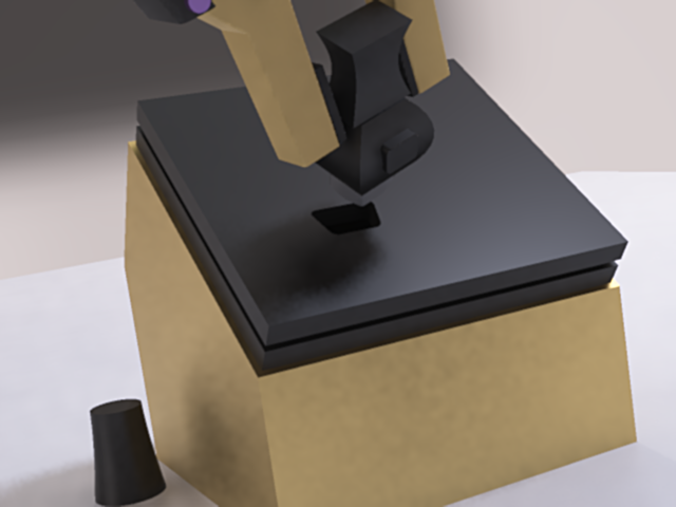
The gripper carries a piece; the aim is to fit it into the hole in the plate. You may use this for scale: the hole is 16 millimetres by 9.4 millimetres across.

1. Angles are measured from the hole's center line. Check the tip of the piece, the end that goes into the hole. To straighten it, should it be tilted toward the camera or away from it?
Toward the camera
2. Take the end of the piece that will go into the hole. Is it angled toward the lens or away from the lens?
Away from the lens
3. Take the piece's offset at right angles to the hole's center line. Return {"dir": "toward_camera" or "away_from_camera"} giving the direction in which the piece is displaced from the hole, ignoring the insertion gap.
{"dir": "away_from_camera"}
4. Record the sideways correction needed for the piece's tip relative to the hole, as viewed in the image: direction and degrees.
Left, 9°
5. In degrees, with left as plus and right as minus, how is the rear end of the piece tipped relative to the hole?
+9°
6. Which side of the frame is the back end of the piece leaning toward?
Left
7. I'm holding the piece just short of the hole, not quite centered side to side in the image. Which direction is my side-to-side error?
Rightward.
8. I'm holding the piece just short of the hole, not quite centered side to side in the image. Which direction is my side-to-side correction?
Leftward.
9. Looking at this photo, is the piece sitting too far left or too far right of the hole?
It's sitting too far right.
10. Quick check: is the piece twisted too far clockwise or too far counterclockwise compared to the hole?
counterclockwise
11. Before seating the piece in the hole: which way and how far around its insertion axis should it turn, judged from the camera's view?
clockwise 16°
